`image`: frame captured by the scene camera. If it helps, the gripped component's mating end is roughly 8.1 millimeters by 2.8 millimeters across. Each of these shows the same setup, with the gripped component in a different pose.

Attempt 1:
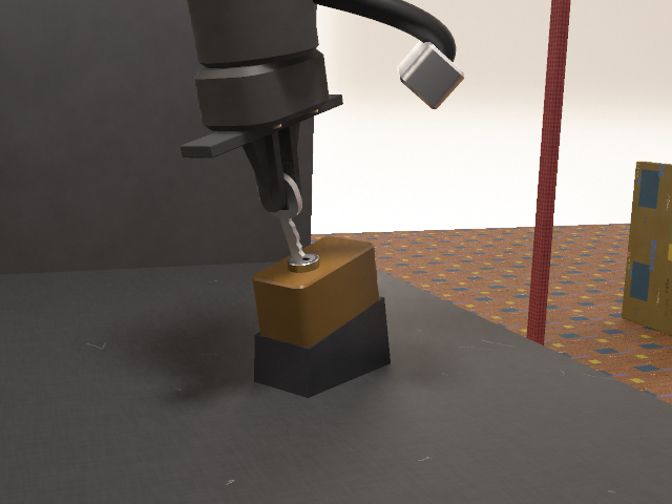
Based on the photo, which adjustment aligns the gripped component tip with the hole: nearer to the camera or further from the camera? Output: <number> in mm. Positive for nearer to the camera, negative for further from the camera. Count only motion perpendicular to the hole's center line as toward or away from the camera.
-2.1
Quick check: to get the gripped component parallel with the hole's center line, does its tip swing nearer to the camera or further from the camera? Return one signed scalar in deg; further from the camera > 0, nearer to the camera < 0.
-7
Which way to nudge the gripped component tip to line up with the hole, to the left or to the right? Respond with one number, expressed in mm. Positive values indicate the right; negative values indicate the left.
1.6
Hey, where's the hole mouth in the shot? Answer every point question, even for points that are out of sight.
(302, 258)
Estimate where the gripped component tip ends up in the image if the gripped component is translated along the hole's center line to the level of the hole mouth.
(300, 260)

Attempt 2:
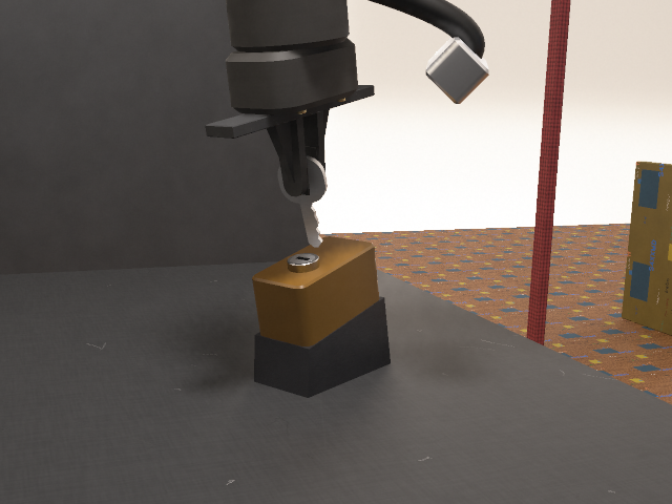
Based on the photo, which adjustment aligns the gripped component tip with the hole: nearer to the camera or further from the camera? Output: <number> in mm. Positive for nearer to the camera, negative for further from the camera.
7.7
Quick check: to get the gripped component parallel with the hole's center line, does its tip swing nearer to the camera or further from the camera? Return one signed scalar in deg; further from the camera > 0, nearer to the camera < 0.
-5
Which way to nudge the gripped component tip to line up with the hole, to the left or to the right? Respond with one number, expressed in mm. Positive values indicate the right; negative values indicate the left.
-8.9
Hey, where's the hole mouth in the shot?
(302, 258)
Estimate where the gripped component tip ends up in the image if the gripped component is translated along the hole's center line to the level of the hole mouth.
(317, 252)

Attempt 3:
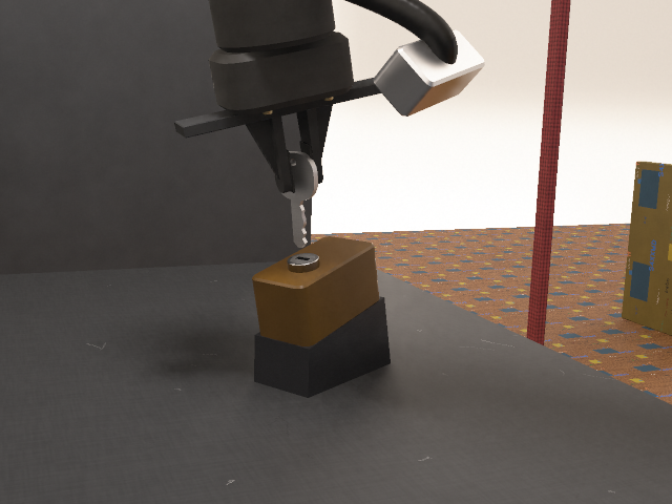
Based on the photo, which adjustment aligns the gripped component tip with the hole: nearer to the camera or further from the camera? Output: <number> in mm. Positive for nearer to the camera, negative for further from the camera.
3.1
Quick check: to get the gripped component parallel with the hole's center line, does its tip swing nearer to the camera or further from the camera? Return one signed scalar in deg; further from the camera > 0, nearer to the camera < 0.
1
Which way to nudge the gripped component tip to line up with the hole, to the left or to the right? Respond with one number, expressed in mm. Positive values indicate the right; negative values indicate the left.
0.1
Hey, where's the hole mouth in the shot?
(302, 258)
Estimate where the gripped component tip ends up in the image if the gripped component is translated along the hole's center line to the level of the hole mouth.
(302, 256)

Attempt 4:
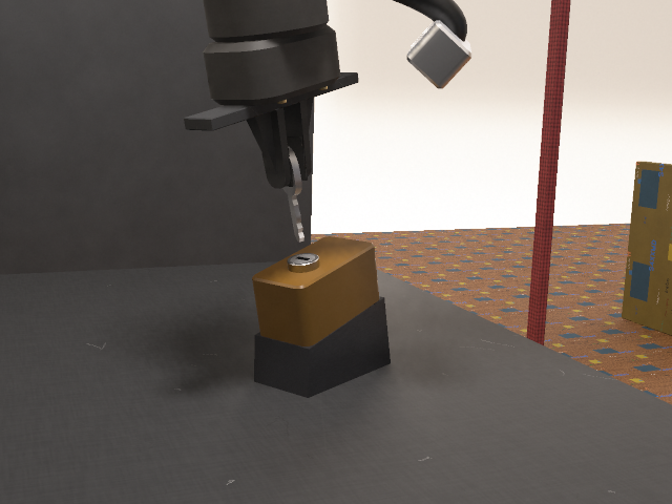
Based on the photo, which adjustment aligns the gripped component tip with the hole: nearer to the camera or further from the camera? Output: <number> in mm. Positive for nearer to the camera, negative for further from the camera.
0.0
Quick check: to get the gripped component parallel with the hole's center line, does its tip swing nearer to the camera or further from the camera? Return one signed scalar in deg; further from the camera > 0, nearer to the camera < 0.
0
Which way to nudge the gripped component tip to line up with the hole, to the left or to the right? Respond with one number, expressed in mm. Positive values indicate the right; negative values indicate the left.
0.0
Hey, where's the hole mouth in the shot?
(302, 258)
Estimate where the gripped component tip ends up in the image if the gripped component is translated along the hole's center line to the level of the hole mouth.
(302, 258)

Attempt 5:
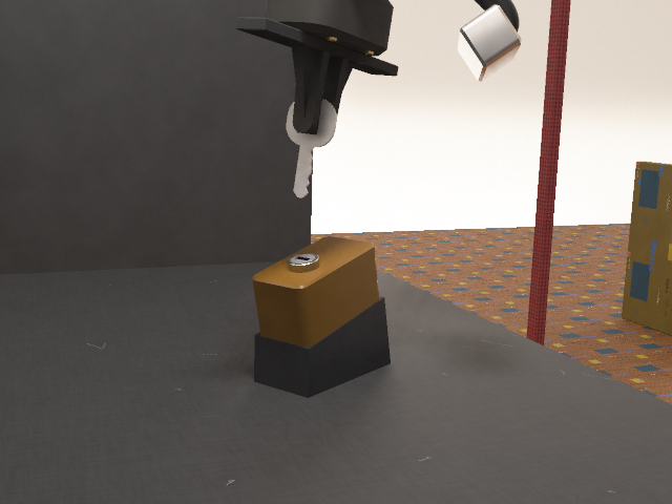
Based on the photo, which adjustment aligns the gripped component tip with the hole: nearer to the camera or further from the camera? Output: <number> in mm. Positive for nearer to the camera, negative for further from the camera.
-3.1
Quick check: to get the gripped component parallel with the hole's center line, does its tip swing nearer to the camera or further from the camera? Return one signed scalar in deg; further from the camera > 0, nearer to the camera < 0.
14
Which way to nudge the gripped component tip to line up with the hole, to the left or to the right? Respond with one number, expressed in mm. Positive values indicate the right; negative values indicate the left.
-2.9
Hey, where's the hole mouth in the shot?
(302, 258)
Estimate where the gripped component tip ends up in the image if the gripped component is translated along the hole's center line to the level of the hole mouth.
(308, 259)

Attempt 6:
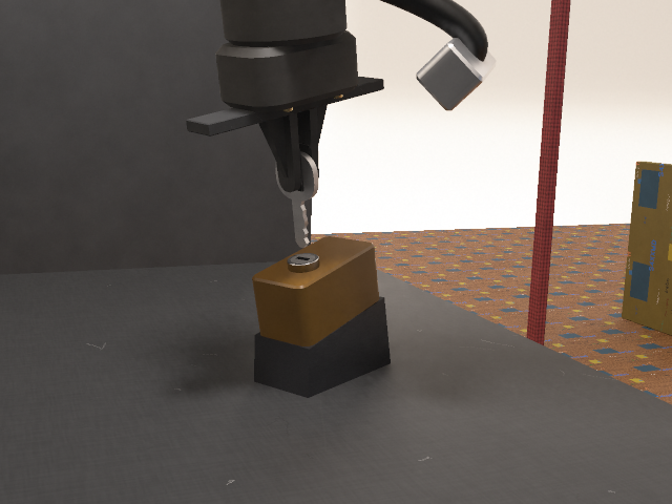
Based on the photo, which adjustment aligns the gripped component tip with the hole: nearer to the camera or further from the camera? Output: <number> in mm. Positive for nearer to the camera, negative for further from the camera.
-4.7
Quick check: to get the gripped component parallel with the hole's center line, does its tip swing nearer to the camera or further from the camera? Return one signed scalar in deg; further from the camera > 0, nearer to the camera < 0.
-2
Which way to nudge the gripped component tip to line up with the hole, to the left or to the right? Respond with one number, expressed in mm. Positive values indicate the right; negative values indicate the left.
-1.0
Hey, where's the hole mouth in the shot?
(302, 258)
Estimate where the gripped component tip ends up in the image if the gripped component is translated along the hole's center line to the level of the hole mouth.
(305, 261)

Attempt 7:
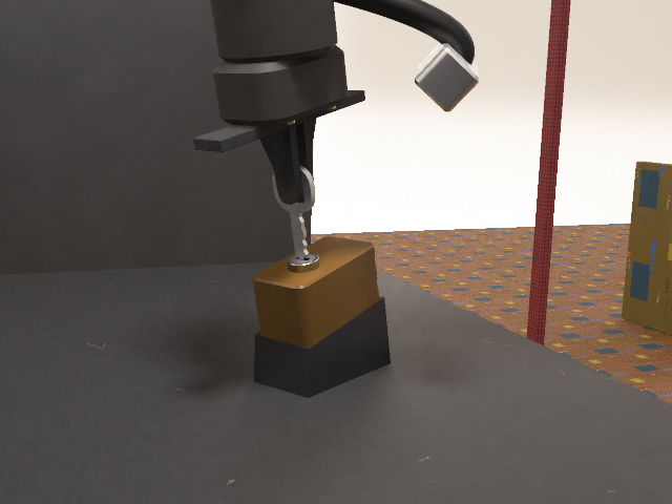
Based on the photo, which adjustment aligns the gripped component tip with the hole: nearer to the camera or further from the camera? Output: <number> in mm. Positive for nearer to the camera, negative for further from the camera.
0.0
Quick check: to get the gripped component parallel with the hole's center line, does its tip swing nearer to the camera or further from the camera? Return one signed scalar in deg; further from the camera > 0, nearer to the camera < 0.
0
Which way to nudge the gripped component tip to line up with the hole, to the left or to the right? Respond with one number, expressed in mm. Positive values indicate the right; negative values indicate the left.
0.0
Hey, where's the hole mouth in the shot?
(302, 258)
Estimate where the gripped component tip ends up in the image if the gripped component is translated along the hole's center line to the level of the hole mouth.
(302, 258)

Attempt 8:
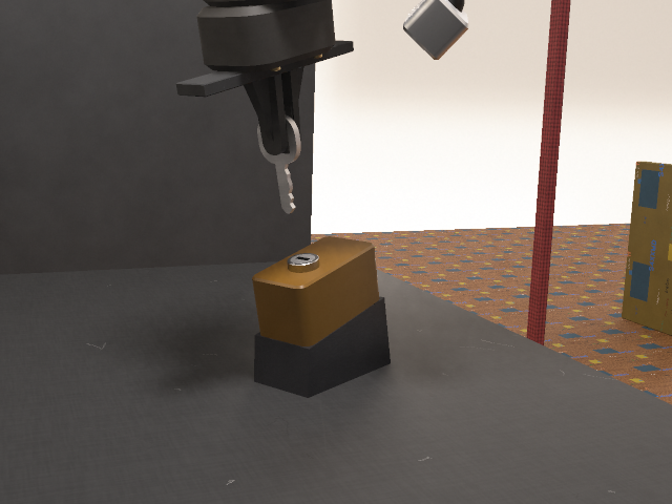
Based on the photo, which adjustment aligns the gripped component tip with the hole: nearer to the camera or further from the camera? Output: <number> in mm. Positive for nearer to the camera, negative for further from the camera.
0.6
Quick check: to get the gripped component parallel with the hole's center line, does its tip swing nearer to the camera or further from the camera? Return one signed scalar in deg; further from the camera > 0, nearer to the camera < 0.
3
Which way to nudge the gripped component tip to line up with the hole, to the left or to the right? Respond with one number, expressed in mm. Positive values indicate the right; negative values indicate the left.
4.0
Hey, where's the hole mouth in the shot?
(302, 258)
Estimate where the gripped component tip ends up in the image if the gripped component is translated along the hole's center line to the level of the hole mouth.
(295, 259)
